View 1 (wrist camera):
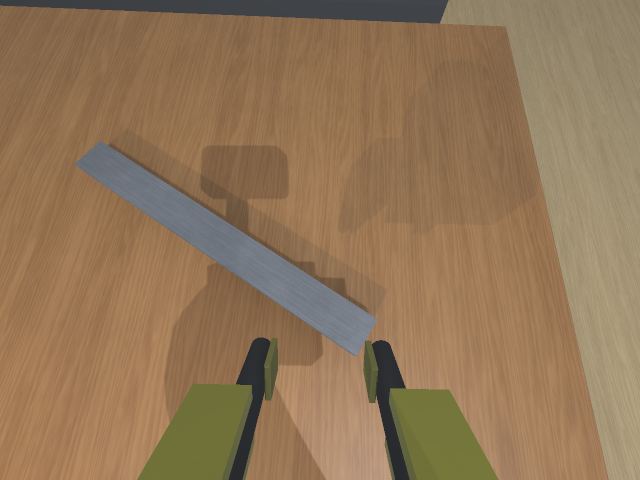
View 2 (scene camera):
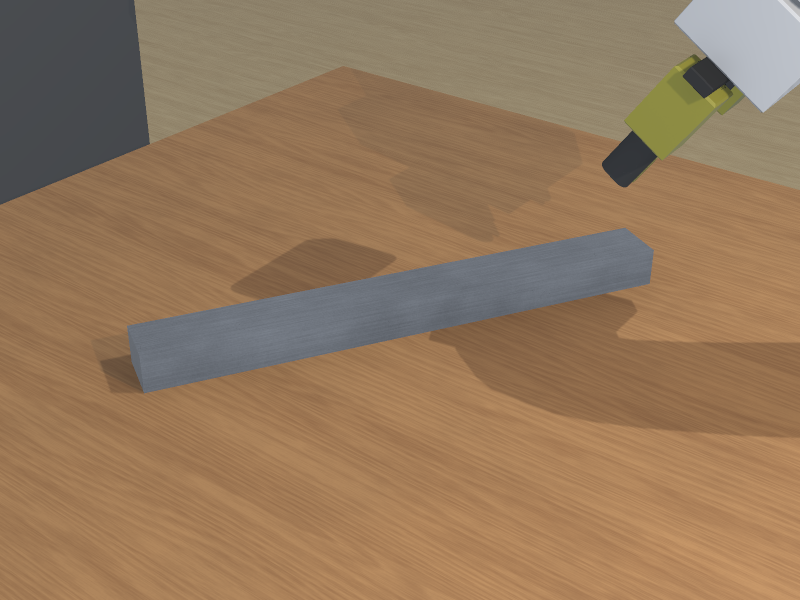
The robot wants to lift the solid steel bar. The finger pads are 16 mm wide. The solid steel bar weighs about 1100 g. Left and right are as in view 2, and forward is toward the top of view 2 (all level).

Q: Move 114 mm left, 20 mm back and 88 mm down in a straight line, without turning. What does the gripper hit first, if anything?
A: The solid steel bar
